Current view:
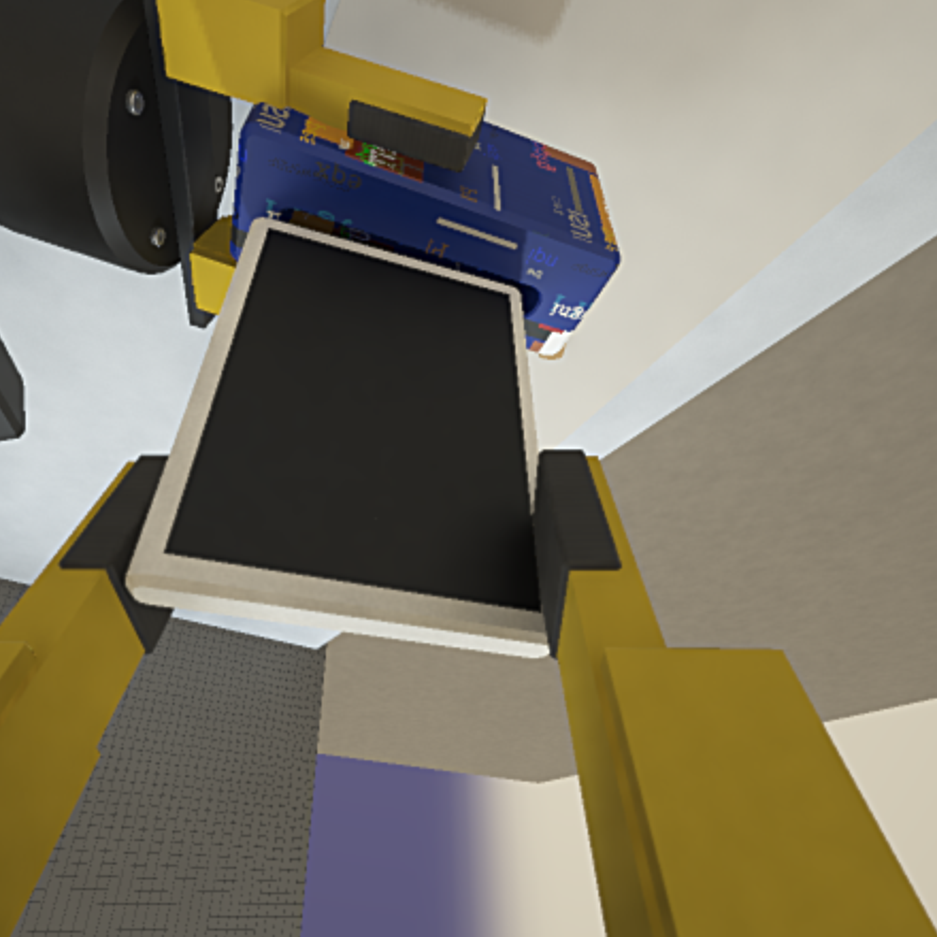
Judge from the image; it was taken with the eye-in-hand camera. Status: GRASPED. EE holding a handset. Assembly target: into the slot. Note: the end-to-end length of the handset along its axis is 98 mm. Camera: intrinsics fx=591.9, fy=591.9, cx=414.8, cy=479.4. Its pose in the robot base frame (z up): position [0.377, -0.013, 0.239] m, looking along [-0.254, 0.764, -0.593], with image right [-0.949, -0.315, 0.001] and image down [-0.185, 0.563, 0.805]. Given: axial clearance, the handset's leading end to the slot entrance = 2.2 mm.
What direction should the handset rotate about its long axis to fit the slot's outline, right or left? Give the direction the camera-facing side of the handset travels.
right

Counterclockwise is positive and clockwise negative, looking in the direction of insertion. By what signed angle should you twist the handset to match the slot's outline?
-2°

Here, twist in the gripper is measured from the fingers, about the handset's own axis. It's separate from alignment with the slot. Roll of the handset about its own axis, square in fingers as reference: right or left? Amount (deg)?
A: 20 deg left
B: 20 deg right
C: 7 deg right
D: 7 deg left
B

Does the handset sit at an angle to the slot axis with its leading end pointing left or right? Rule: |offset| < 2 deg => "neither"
neither

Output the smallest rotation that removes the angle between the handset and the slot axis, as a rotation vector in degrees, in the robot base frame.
[0, 1, 0]

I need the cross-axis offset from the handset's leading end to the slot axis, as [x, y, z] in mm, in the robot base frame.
[-5.9, -0.2, 0.3]

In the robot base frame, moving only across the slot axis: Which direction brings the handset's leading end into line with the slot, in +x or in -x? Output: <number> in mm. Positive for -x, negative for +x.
+5.9

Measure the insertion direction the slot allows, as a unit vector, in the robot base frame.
[-0.04, -0.01, -1.00]

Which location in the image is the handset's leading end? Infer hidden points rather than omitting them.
(390, 266)

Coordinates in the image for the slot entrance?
(413, 267)

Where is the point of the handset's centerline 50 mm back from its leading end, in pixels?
(377, 408)

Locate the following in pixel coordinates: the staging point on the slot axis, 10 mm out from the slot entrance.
(411, 290)

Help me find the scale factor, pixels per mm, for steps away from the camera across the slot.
3.4

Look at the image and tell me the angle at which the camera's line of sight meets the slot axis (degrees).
34 deg

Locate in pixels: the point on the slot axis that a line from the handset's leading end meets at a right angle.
(413, 272)

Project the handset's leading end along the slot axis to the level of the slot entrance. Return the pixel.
(391, 261)

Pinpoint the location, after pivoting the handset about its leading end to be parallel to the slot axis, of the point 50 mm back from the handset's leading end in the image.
(374, 407)
